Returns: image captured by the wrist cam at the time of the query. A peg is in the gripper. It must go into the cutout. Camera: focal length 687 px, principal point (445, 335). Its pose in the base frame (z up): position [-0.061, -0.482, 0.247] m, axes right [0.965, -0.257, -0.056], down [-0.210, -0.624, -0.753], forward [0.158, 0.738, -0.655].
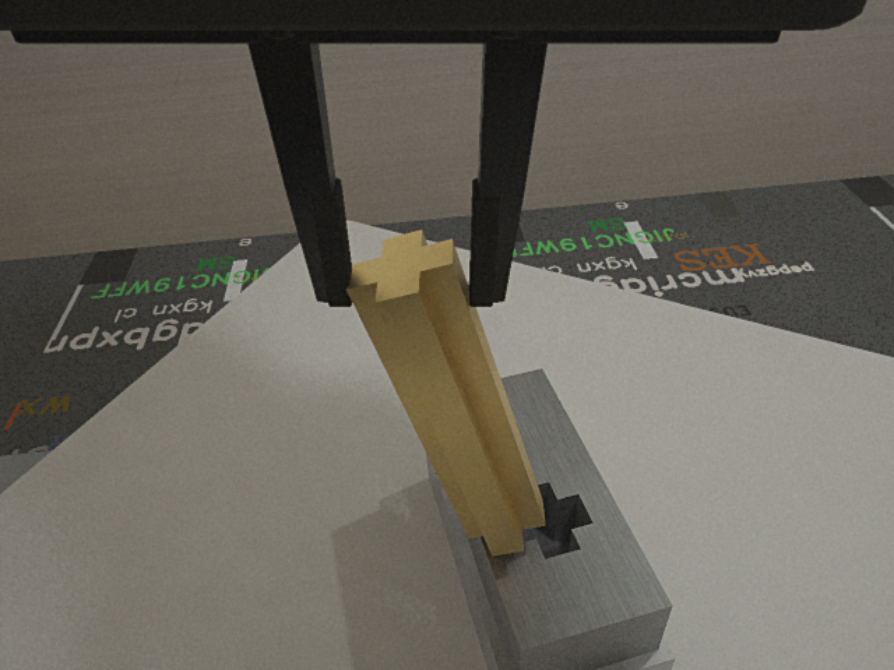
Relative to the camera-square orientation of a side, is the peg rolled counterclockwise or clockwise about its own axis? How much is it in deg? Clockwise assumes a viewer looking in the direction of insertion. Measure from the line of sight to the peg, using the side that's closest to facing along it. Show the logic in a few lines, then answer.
Across its leading end, its midline runs from (468, 525) to (544, 512)
Square to the camera, that would run from (469, 534) to (541, 503)
So it's rolled about 16° clockwise
So: clockwise, 16 degrees
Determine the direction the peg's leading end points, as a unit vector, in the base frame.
[0.22, -0.07, -0.97]
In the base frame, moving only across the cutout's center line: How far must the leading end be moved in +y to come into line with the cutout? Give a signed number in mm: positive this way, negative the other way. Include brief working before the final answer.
Move right ≈ 13.1 mm, along [0.93, -0.37, 0.00]
Move away from the camera ≈ 4.8 mm, along [0.37, 0.93, 0.00]
y: 13.1 × -0.37 + 4.8 × 0.93 = -0.4 mm
So: -0.4
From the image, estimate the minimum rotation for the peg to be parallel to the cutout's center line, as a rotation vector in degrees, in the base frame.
[4, 13, 0]
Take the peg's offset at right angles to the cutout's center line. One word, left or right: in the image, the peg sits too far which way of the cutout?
left
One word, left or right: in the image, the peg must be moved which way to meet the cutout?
right
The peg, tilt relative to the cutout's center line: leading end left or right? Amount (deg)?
right, 14 degrees
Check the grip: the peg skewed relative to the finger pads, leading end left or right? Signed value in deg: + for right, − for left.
17
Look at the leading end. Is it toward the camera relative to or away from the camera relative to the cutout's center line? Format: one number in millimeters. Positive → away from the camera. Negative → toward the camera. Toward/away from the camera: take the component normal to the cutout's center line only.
-4.8
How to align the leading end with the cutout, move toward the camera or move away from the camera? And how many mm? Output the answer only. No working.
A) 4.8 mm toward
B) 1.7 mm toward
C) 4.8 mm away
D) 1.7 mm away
C
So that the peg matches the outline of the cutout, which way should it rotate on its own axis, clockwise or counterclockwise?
counterclockwise
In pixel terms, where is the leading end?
(505, 518)
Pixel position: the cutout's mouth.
(547, 518)
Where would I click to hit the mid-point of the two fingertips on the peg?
(411, 296)
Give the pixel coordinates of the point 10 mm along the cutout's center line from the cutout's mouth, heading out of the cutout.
(548, 500)
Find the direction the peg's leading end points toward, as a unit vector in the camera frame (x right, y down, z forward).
[0.29, 0.73, 0.62]
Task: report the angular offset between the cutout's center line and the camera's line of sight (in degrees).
34 degrees
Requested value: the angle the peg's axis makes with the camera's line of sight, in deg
36 degrees
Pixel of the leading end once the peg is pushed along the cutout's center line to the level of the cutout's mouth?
(505, 528)
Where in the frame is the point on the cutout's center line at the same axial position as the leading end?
(547, 508)
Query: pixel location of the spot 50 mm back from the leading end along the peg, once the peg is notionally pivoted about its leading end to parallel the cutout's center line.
(505, 410)
